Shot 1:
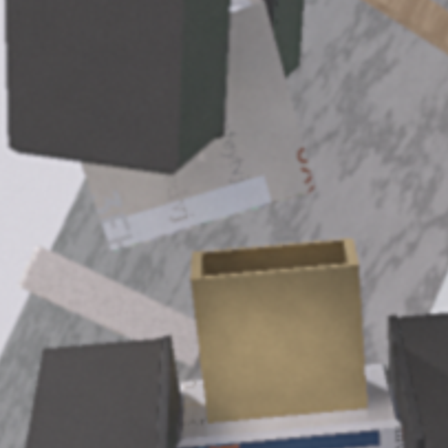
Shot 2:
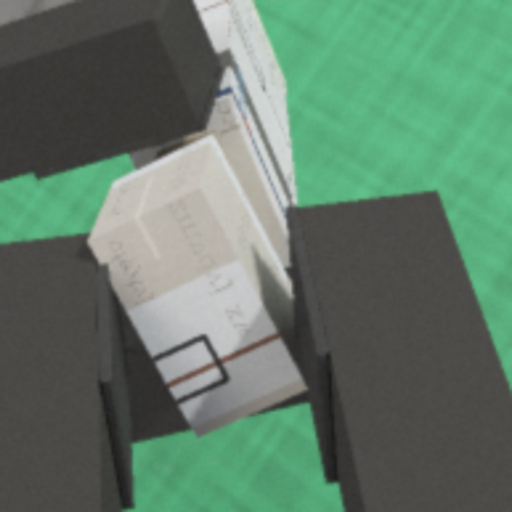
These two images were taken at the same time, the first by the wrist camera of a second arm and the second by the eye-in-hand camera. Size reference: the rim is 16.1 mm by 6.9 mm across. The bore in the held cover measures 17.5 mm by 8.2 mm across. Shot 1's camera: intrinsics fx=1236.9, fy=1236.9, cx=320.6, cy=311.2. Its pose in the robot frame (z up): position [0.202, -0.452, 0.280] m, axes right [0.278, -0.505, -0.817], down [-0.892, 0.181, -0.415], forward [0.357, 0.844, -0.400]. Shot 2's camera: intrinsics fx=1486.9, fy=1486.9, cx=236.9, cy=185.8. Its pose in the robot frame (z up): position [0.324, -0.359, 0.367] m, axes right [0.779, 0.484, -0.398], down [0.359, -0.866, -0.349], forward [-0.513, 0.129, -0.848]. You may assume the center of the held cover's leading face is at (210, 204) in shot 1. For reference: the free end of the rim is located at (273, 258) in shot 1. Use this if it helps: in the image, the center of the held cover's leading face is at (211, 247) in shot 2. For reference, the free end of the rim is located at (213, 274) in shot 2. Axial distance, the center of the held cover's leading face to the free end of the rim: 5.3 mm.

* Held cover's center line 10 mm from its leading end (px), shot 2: (204, 282)
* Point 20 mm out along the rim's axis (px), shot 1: (255, 54)
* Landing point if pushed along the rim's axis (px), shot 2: (211, 221)
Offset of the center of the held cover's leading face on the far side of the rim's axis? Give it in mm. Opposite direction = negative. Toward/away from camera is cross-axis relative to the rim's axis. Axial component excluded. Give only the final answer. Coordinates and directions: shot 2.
-6
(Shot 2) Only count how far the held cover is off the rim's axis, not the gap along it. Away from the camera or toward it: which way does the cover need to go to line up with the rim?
away
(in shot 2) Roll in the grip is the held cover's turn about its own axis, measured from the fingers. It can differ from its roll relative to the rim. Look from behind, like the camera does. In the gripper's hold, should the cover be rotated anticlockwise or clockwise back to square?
It should be rotated clockwise by 20.7 degrees.
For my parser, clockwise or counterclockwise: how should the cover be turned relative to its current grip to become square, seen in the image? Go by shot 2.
clockwise
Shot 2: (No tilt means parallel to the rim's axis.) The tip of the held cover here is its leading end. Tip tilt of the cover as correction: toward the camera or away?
As correction, the tip should be tilted 10.1° toward the camera.
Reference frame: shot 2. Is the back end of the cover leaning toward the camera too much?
Yes
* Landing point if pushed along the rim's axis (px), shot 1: (215, 255)
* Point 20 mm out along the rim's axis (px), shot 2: (213, 387)
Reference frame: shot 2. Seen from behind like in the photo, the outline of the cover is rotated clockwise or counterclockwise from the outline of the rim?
counterclockwise
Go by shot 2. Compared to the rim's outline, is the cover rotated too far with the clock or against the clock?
against
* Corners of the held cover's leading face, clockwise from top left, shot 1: (111, 217), (299, 160), (316, 191), (112, 253)
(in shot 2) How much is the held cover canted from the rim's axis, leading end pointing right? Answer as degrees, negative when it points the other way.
+3.3
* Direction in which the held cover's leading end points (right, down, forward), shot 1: [0.25, 0.87, 0.42]
